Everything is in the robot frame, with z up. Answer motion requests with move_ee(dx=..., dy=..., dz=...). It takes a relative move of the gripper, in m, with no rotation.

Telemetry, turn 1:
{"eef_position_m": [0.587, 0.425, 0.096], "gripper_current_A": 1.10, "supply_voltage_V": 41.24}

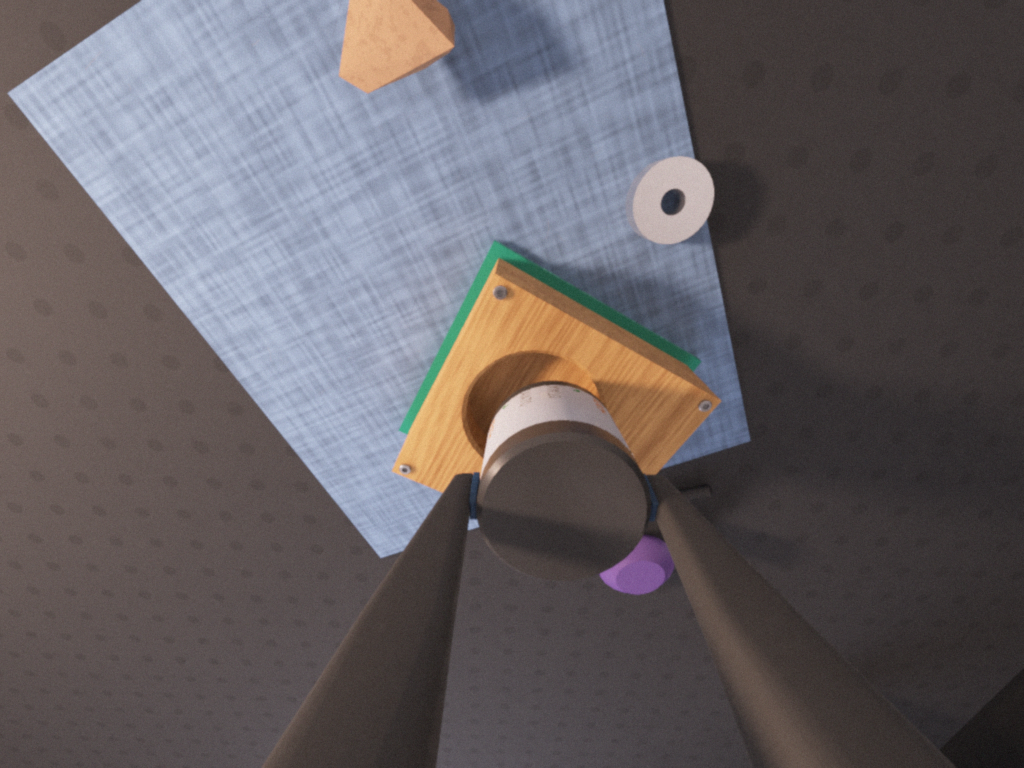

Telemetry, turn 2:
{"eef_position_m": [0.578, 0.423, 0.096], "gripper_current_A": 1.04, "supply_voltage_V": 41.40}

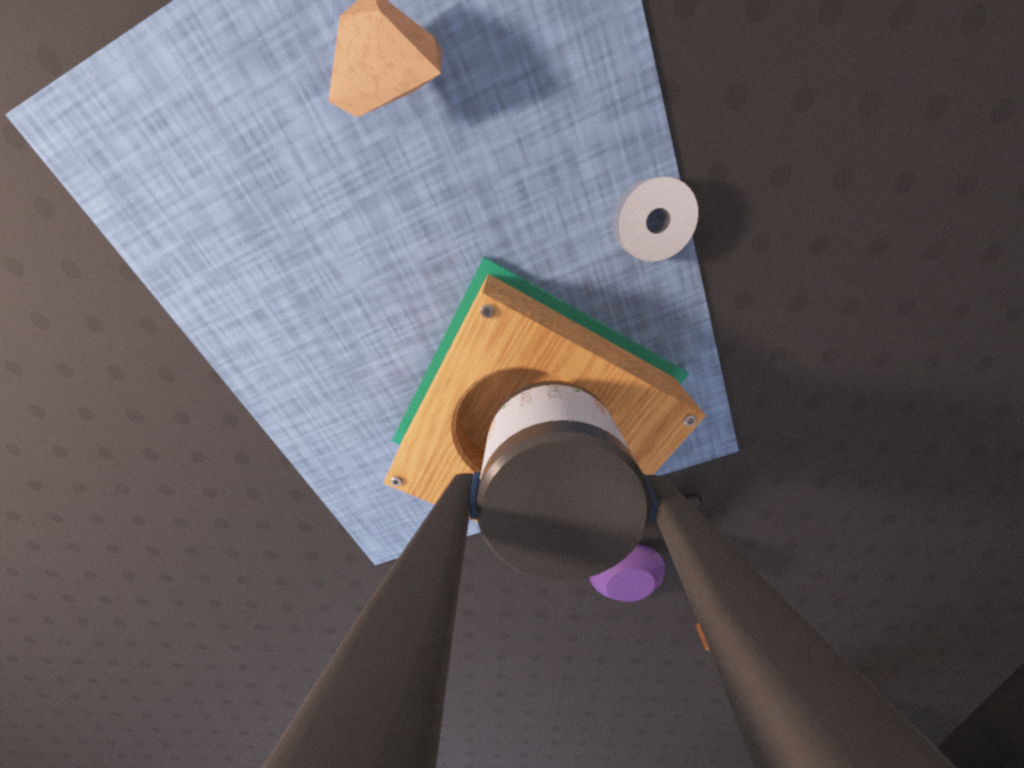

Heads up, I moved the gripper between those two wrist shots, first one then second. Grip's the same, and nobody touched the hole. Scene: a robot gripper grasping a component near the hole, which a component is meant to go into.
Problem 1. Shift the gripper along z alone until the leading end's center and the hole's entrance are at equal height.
move_ee(dx=0.000, dy=0.000, dz=-0.009)
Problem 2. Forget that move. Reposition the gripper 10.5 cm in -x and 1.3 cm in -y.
move_ee(dx=-0.105, dy=-0.013, dz=0.000)
